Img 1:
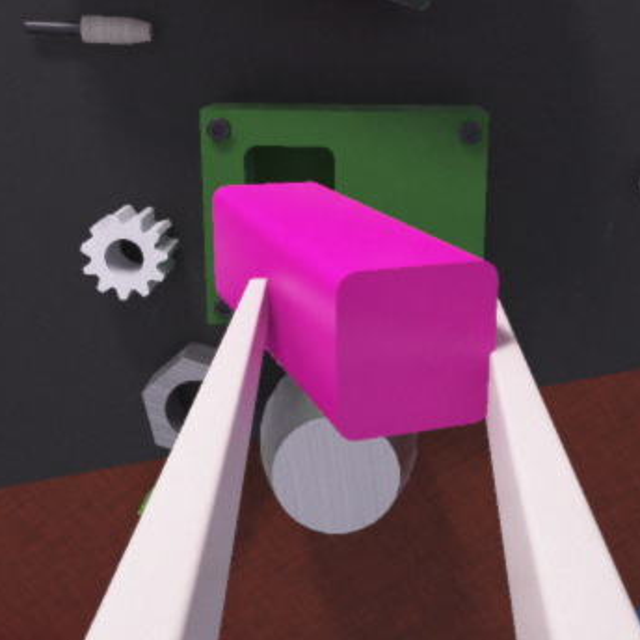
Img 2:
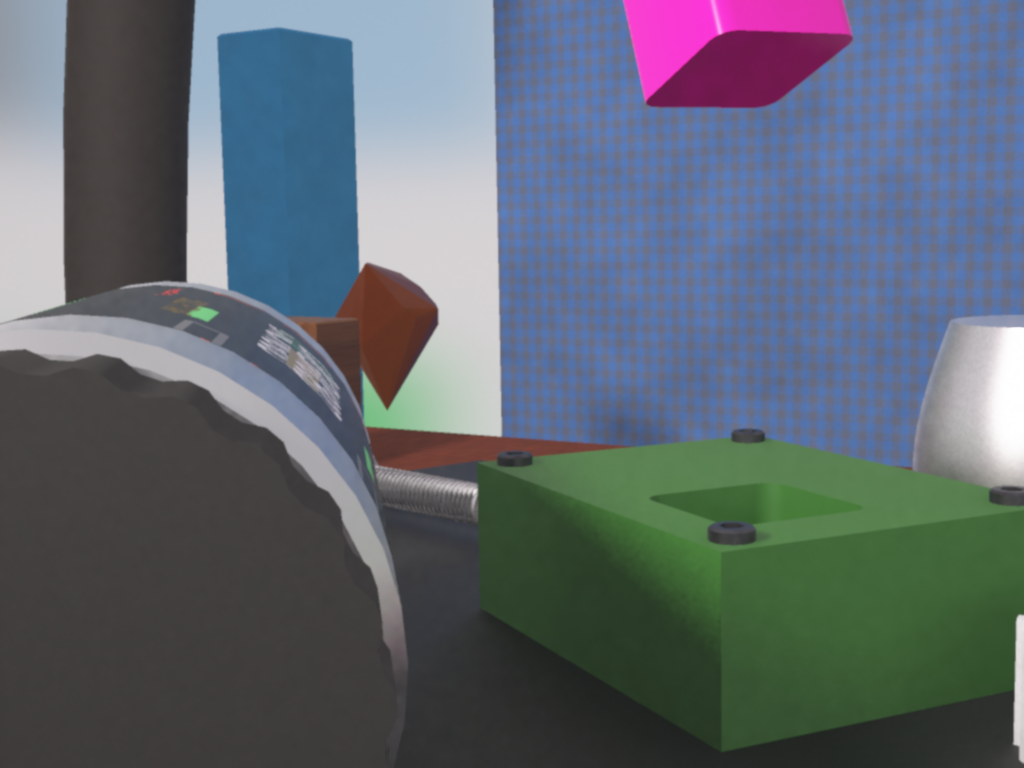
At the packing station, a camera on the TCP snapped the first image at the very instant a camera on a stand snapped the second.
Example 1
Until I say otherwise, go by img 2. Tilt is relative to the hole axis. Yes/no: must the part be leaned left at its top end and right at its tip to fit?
no
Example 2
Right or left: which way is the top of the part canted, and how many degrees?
Left, 12.4 degrees
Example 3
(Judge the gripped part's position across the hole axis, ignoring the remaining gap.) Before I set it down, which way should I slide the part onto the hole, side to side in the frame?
Right
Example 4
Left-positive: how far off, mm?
1.1 mm
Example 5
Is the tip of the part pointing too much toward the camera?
Yes
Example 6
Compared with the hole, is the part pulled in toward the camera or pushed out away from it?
Pushed out
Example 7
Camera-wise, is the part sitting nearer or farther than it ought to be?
farther
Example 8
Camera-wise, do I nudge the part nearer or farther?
nearer
